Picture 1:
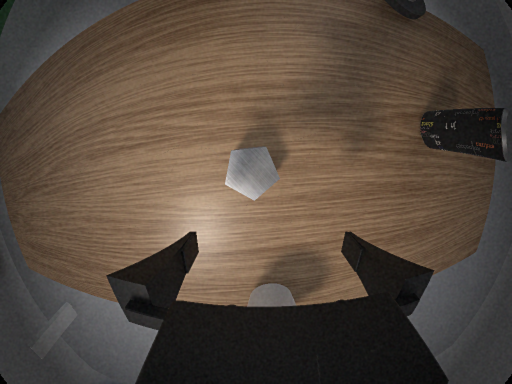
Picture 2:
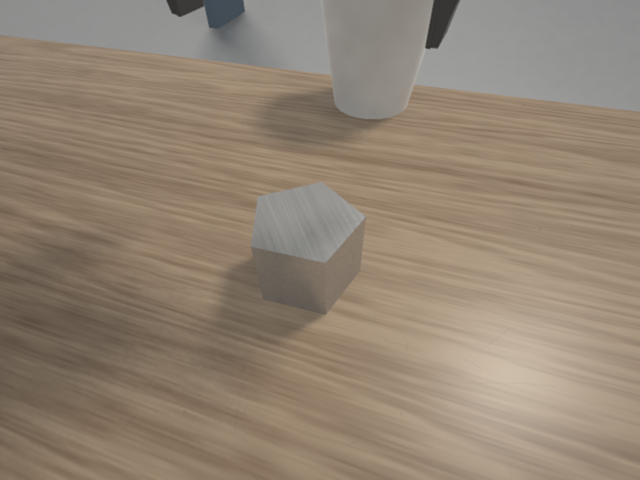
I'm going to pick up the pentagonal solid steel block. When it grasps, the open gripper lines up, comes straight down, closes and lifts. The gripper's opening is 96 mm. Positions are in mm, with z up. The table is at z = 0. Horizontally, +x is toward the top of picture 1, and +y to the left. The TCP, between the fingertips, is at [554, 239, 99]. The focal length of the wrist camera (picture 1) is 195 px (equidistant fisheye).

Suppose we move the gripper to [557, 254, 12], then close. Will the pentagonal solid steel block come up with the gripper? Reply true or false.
false

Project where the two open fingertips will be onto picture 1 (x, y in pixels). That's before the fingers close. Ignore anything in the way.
[207, 199] and [297, 200]
